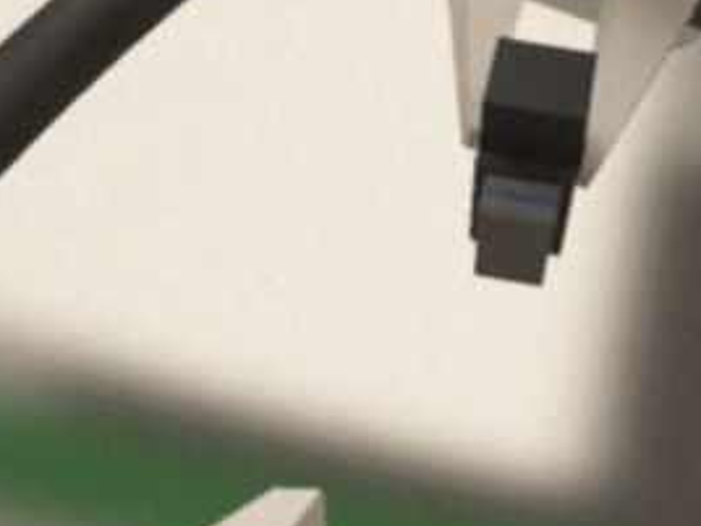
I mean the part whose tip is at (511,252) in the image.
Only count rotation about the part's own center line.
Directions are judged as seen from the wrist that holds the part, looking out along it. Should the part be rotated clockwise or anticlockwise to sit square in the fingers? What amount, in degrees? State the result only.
11 degrees anticlockwise

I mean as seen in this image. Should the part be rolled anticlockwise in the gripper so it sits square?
No

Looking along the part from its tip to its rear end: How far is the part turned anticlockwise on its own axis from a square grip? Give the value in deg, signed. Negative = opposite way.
11

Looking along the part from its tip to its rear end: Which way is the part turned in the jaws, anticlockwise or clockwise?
Anticlockwise
